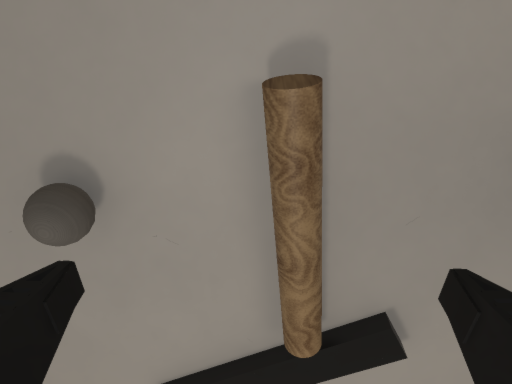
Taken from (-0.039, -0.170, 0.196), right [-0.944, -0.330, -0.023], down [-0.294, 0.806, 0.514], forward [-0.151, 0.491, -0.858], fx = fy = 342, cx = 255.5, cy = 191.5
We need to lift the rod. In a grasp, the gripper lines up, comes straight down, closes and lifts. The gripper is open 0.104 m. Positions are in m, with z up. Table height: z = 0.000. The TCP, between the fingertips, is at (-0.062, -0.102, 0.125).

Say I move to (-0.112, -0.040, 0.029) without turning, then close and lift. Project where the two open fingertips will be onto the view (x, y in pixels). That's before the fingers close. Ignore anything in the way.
(220, 254) and (384, 257)

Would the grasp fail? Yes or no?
Yes
